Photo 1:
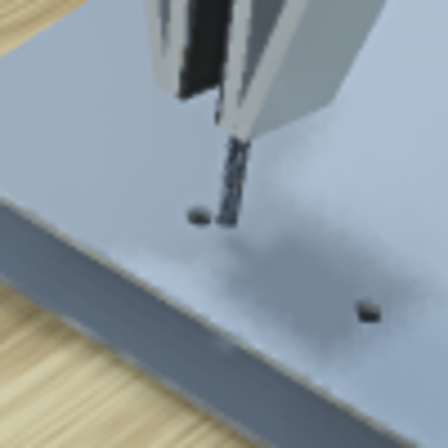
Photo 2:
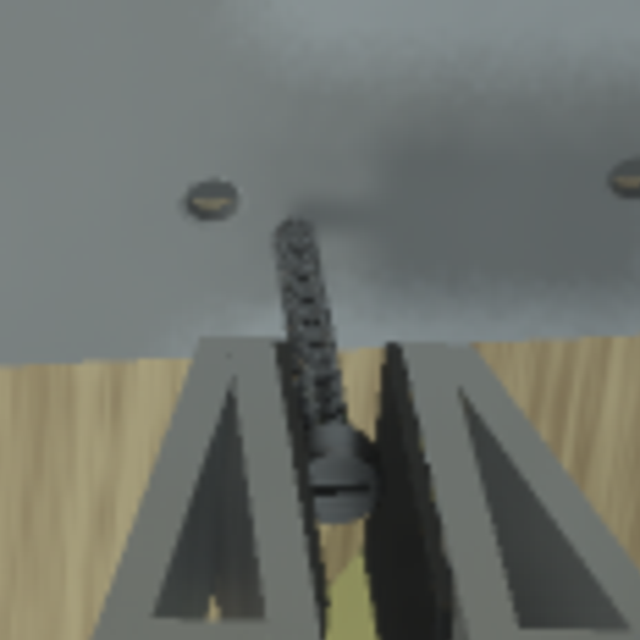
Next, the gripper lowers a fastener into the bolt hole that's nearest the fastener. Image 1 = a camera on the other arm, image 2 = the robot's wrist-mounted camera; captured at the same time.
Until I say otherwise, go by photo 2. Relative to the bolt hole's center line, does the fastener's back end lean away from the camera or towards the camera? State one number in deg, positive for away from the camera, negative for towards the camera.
-8
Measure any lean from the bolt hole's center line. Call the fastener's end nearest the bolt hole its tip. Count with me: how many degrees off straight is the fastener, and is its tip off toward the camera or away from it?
8 degrees, away from the camera.
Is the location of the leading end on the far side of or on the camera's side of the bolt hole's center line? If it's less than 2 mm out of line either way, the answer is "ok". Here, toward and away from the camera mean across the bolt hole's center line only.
ok
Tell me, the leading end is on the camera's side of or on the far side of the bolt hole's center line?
far side
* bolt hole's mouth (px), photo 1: (201, 214)
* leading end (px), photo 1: (226, 223)
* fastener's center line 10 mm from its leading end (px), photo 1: (236, 160)
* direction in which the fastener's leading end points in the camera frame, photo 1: [-0.14, 0.73, 0.67]
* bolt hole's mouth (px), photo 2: (213, 204)
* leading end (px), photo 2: (293, 234)
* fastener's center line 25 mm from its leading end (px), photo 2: (335, 487)
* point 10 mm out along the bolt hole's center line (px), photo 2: (222, 313)
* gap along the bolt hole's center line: 2 mm
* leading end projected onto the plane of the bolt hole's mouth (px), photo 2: (290, 212)
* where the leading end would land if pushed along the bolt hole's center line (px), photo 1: (225, 235)
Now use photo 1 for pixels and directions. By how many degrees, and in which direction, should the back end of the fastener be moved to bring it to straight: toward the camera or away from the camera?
6°, toward the camera
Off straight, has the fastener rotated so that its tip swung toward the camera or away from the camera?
Toward the camera
